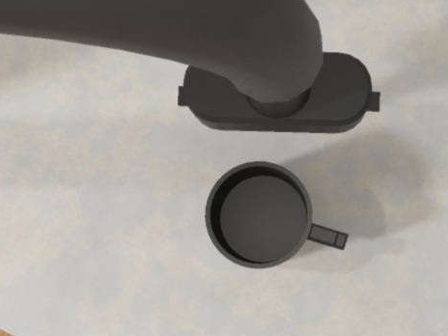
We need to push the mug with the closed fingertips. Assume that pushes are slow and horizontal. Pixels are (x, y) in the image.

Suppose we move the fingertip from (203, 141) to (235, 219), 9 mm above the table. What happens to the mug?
It slides, and turns counterclockwise by about 35° (seen from above).
